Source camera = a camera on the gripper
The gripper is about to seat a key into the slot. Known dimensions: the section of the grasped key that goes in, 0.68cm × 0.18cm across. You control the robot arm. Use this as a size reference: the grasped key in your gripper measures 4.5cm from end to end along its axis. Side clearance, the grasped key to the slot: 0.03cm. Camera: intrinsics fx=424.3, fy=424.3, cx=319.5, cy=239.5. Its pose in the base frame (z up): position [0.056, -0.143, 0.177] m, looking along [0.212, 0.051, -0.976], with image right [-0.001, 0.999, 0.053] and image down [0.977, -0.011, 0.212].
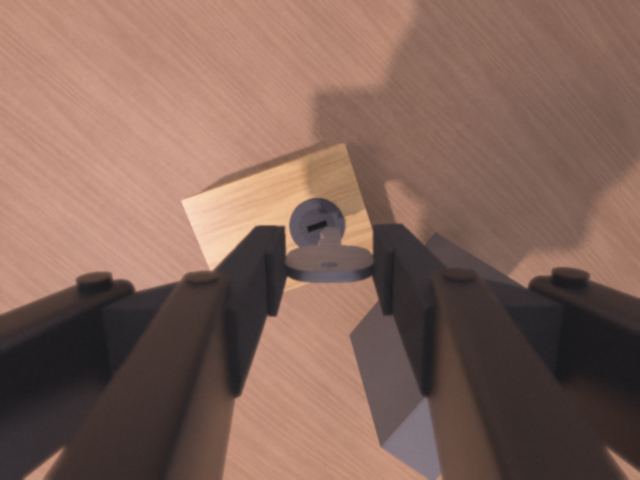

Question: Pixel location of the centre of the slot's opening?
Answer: (317, 226)
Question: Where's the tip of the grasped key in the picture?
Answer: (329, 229)
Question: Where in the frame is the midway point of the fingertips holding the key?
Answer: (329, 251)
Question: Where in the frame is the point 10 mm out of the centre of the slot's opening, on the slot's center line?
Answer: (318, 231)
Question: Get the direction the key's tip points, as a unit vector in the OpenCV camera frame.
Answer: [0.02, -0.26, 0.97]
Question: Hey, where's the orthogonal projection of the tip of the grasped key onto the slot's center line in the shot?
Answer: (318, 232)
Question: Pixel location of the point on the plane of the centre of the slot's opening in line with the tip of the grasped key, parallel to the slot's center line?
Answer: (326, 223)
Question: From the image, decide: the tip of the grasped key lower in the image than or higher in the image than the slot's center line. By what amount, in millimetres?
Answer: Higher, 1.1 mm
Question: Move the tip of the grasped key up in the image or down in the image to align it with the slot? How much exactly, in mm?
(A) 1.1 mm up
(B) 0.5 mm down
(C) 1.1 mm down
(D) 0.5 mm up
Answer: C
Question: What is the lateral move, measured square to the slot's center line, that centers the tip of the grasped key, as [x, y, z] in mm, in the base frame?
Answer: [1.1, -3.3, 0.0]
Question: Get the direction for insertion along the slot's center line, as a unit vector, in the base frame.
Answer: [0.00, 0.00, -1.00]
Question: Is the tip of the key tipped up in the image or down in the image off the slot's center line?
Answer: Up
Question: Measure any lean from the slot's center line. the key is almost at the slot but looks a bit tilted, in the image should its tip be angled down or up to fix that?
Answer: its tip should be angled down.
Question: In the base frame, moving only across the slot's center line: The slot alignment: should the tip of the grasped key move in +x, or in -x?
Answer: +x
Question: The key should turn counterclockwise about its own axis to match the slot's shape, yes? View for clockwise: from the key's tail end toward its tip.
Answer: Yes
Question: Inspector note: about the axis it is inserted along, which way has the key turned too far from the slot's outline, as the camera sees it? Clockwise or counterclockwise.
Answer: clockwise
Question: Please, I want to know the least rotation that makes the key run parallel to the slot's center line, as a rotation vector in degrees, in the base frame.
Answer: [-4, -3, 0]
